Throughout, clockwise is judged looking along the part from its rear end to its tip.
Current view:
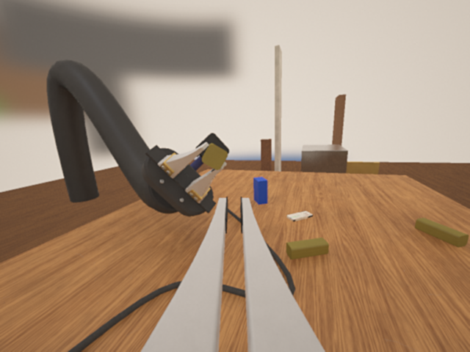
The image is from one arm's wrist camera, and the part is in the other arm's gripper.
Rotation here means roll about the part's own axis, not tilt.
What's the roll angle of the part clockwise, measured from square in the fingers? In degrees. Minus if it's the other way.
16.5
